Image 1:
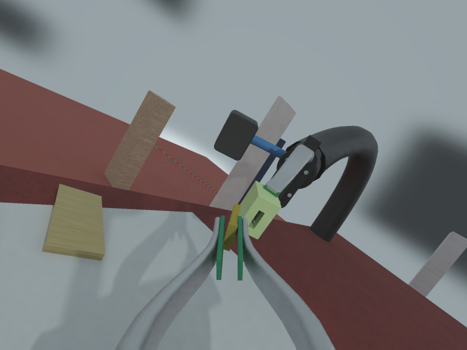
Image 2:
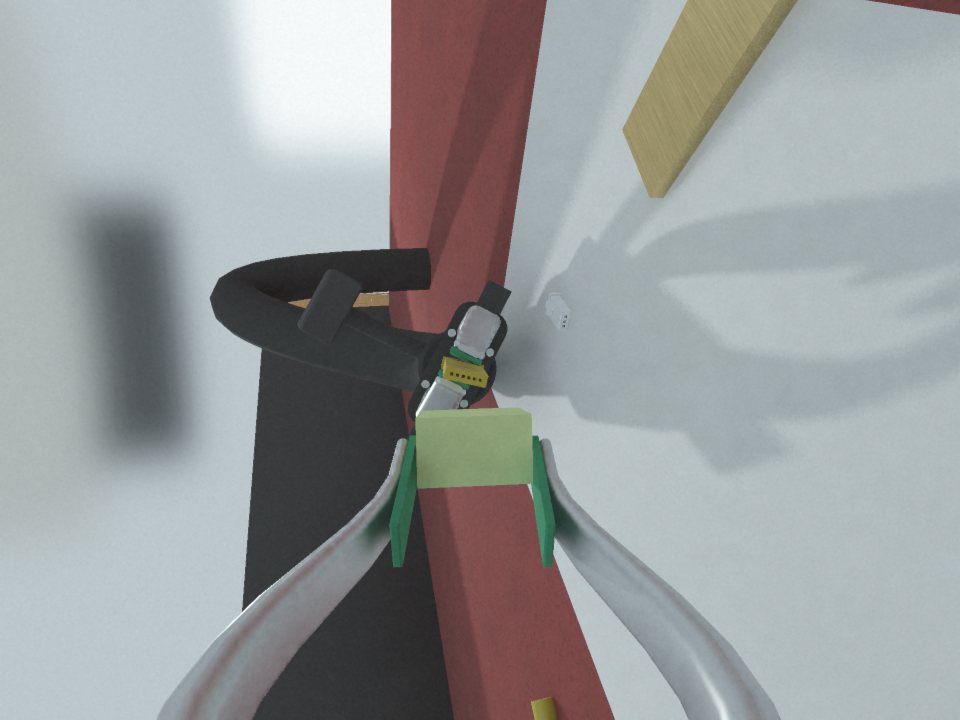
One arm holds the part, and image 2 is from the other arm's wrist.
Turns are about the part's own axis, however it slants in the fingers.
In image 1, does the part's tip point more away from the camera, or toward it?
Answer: Away

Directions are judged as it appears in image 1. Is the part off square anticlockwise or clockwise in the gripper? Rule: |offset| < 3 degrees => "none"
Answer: Clockwise
